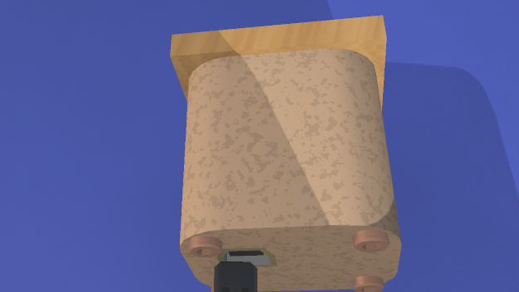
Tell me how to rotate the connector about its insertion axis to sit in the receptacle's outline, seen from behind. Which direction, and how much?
Counterclockwise, 8 degrees
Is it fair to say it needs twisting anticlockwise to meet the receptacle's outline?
Yes
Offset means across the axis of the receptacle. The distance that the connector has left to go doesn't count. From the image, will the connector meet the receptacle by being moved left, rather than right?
No
